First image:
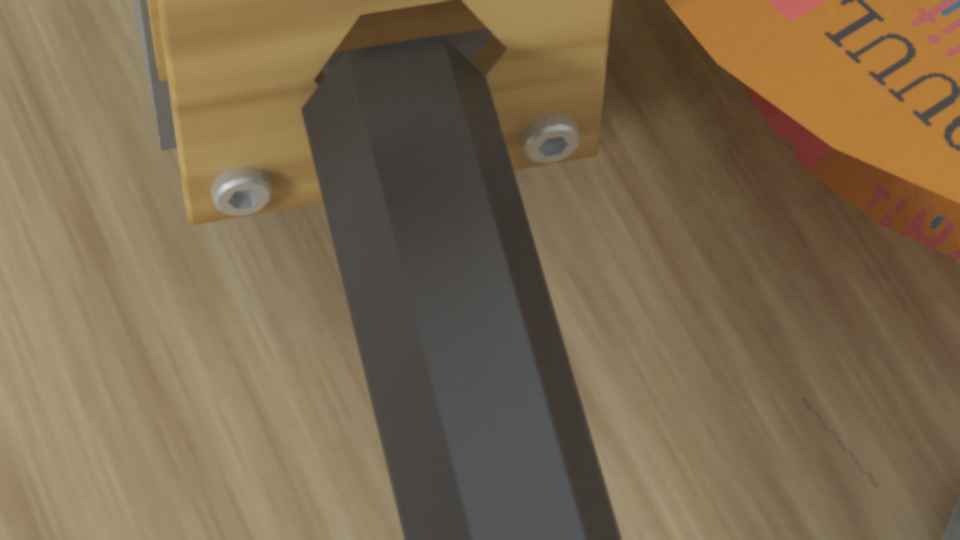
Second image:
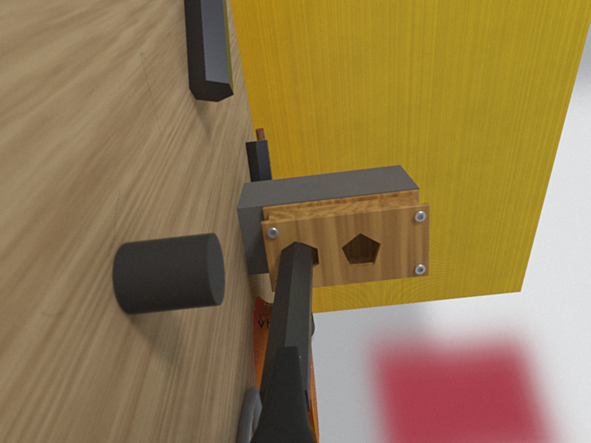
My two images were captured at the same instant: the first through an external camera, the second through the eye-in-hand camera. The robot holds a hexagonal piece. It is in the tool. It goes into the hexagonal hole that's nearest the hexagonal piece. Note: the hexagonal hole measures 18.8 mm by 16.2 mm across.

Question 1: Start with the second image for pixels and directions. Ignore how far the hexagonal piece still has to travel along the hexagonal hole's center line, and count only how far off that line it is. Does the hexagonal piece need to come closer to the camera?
No.

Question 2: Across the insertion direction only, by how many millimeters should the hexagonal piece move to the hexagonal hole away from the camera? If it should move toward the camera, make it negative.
+1.6 mm

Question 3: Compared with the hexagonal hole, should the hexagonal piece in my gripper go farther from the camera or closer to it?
It should go farther from the camera.

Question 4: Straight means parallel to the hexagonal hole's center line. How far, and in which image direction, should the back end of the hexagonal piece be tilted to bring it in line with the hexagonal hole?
3° to the right

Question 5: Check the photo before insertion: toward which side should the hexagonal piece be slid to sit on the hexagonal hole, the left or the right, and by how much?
The right, 3.1 mm

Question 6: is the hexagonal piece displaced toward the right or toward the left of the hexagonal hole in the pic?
toward the left

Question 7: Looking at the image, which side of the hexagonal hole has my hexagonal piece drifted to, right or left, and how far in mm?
Left, 3.1 mm
